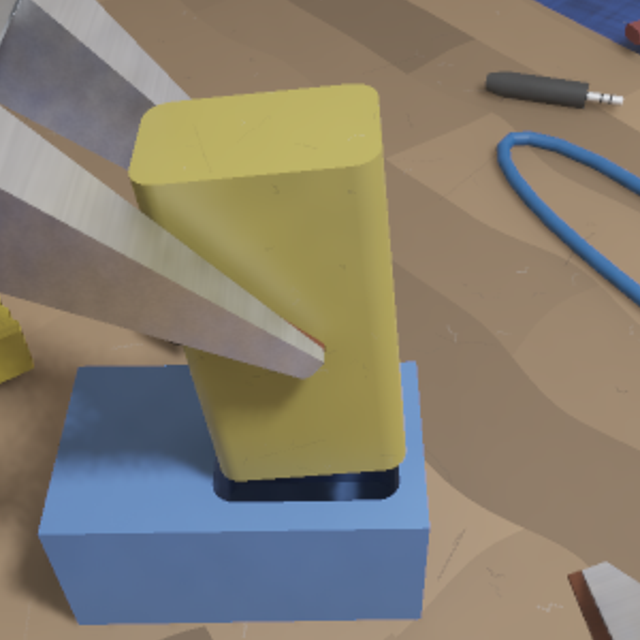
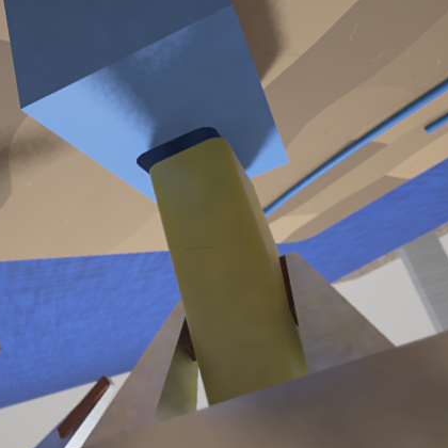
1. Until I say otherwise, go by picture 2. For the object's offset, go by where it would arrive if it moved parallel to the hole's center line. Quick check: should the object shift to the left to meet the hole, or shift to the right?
It should shift to the left.

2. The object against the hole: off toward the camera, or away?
away

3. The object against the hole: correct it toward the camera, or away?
toward the camera

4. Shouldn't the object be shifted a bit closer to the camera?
Yes

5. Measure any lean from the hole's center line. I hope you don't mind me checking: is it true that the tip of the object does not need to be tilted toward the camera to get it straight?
No
